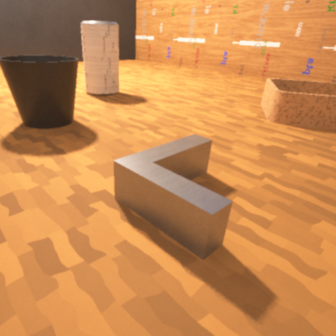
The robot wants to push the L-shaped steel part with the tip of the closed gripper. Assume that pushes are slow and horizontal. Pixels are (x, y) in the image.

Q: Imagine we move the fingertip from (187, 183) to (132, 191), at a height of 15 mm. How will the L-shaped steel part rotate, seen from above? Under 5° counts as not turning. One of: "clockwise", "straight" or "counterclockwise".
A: clockwise
